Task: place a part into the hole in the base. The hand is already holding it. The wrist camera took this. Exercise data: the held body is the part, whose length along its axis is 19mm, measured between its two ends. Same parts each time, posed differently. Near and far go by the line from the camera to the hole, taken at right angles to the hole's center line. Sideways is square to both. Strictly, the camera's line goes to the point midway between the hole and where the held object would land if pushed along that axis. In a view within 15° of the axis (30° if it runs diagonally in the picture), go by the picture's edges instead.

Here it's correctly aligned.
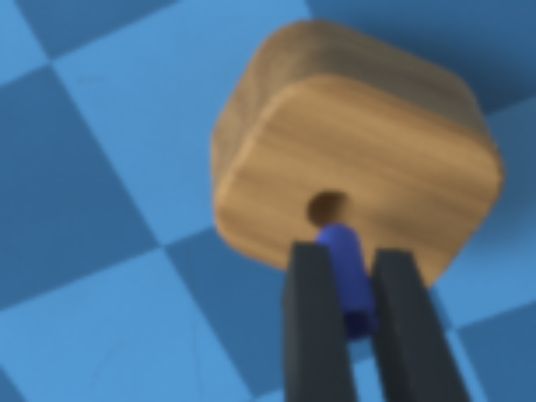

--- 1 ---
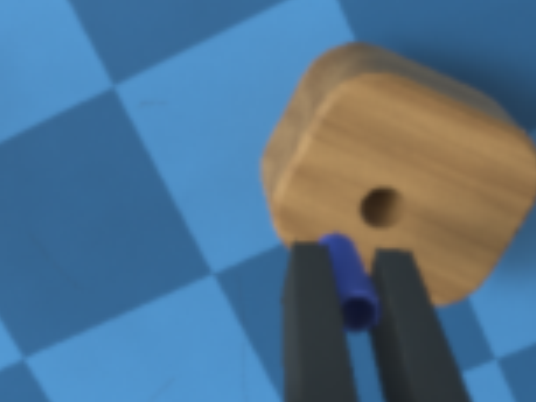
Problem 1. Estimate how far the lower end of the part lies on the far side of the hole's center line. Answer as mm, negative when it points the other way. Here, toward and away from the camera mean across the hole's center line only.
-4.9

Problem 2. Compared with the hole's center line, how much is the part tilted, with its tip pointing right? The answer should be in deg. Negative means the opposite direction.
0

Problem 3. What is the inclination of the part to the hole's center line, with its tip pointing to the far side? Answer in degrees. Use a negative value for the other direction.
0

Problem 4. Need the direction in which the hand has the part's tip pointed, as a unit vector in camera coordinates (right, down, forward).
[0.02, -0.40, 0.92]

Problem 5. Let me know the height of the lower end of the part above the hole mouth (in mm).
18.9 mm

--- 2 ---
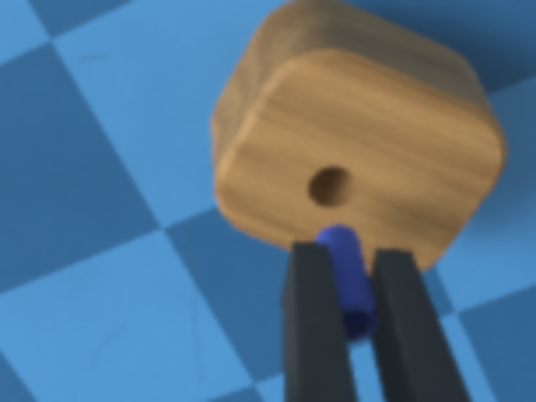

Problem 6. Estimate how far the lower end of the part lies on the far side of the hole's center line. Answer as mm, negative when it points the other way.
3.3

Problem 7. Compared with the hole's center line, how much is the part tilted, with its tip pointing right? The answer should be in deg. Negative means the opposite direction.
0

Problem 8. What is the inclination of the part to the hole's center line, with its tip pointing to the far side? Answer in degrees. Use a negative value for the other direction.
0

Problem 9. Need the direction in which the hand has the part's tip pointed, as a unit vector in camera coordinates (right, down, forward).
[0.04, -0.56, 0.83]

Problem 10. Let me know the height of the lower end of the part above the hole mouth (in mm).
9.8 mm

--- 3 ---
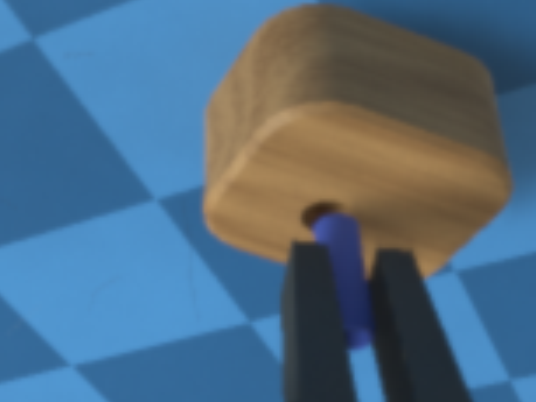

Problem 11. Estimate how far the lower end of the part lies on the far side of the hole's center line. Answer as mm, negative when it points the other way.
0.4

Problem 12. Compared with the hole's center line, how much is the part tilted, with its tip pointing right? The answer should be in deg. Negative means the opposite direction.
-3

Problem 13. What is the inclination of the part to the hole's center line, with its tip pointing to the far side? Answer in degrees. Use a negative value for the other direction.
-1

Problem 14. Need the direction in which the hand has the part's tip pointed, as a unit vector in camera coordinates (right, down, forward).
[0.01, -0.79, 0.62]

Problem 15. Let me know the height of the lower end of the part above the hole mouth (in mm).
1.8 mm
